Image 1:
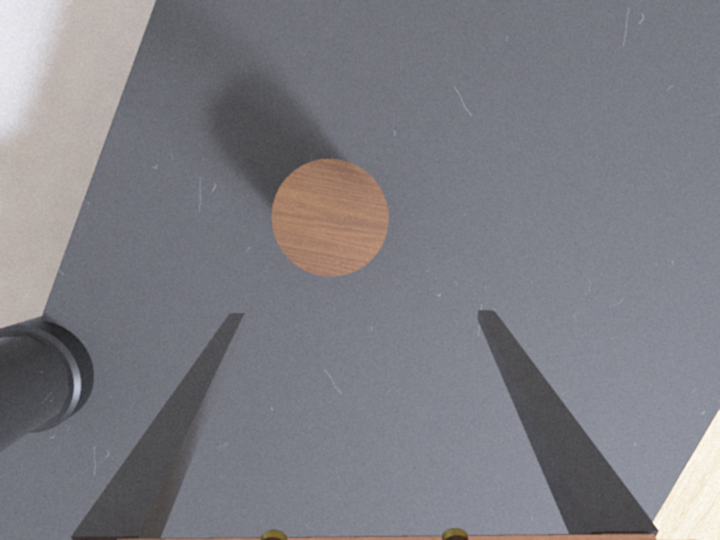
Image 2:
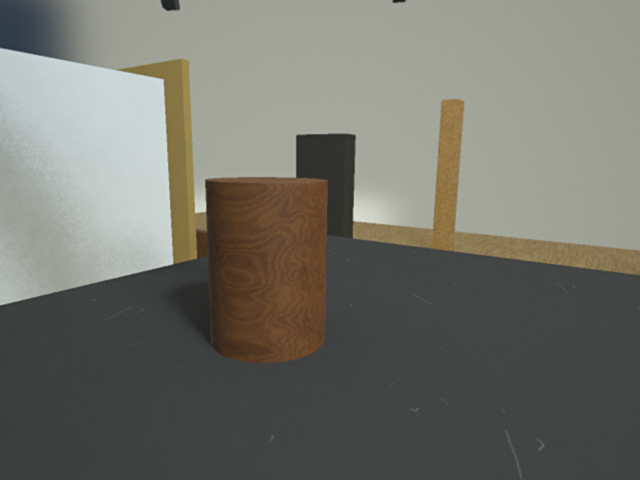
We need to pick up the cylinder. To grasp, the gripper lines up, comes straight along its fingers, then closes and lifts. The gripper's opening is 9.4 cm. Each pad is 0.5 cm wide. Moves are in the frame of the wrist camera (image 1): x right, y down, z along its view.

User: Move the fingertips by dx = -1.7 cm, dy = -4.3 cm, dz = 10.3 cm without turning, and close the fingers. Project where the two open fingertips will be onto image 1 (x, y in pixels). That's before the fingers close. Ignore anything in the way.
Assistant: [264, 233] and [407, 231]

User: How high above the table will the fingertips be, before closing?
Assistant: 6.1 cm

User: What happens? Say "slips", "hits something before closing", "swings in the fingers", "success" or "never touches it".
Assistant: success

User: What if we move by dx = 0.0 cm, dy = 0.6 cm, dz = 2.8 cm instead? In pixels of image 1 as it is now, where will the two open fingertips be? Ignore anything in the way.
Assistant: [262, 322] and [460, 320]

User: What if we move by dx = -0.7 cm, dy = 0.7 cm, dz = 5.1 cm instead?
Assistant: [258, 318] and [436, 316]

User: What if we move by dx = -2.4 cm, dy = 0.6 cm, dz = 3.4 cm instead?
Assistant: [216, 321] and [408, 318]
